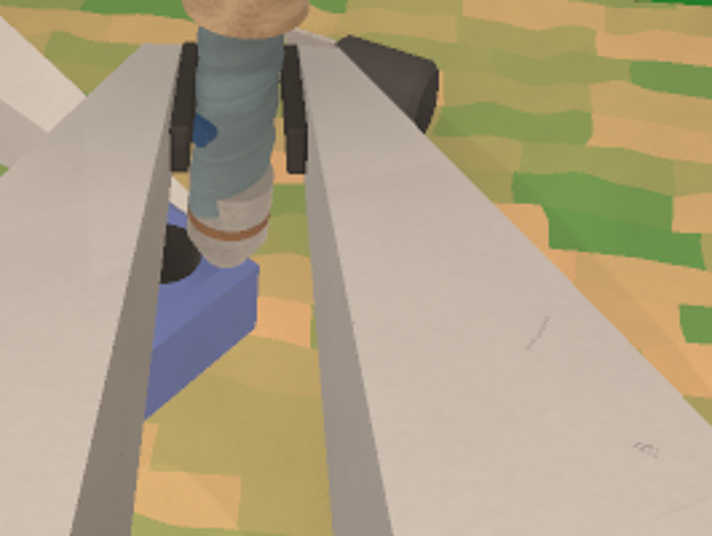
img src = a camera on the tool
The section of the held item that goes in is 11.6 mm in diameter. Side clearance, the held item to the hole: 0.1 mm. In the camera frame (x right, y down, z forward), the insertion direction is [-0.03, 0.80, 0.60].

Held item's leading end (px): (225, 250)
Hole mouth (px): (161, 253)
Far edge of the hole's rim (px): (162, 223)
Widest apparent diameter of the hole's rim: 82 px
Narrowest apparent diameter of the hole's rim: 60 px
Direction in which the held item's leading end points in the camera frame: [-0.06, 0.79, 0.61]
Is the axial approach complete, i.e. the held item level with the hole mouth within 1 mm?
Yes
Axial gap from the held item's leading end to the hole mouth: 0.07 cm
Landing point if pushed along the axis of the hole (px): (225, 253)
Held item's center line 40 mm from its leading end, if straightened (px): (232, 23)
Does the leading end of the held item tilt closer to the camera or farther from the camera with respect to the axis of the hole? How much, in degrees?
Farther, 1 degree
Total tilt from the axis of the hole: 2 degrees
